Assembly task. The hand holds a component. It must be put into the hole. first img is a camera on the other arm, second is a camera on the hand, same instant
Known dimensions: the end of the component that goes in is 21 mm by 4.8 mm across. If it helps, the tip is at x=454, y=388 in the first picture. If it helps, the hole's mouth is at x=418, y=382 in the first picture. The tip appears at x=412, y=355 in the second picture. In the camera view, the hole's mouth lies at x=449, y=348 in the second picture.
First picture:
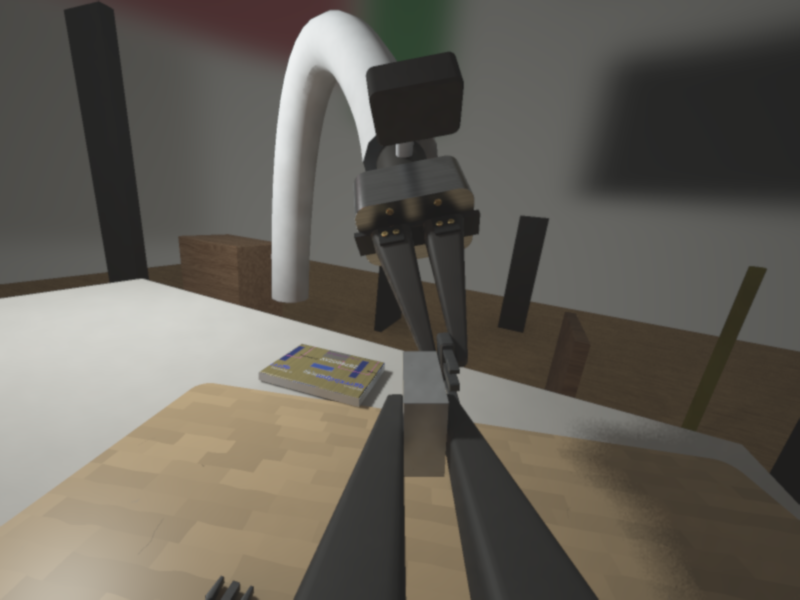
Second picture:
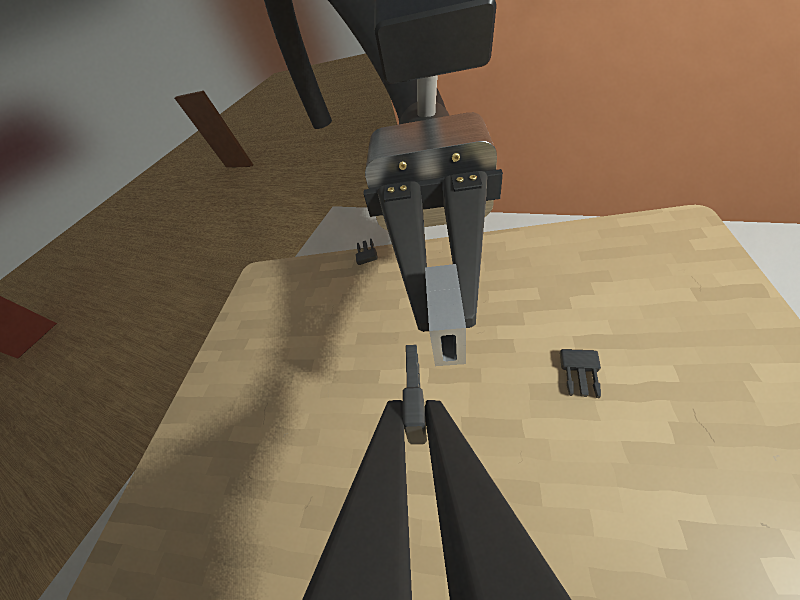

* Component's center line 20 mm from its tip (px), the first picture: x=447, y=365
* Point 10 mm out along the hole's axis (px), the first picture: x=417, y=370
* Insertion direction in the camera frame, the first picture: [0.00, 0.30, -0.95]
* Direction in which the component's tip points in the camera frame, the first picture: [0.01, 0.31, -0.95]
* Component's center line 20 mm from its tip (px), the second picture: x=414, y=399
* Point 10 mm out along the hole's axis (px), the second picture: x=451, y=369
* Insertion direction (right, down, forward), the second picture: [0.00, -0.78, 0.63]
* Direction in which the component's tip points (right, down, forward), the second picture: [-0.01, -0.77, 0.64]
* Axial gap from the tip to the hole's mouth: 0.3 mm
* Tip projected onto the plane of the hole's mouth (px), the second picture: x=412, y=355
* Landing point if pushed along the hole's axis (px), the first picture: x=454, y=388
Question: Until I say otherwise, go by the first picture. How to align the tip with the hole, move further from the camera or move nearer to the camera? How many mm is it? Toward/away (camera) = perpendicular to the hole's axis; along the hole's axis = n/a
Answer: Nearer, 6.5 mm
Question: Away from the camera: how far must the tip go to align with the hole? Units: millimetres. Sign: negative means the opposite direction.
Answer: -6.5
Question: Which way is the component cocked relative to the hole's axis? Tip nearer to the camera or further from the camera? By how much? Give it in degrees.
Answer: Further, 0.7°
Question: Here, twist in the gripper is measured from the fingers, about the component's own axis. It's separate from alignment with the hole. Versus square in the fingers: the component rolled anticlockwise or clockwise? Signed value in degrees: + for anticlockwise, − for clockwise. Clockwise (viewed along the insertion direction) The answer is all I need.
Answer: 7.4
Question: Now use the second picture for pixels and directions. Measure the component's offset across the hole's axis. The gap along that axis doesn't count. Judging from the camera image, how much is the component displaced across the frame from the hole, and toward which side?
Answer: 16.2 mm toward the left
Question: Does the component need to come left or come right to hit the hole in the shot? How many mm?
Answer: Right, 16.2 mm
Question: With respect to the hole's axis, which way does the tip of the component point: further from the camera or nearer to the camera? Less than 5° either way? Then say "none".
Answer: none
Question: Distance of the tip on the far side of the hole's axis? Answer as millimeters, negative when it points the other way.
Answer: 4.1
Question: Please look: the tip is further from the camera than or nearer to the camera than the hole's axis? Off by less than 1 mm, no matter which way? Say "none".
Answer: Further
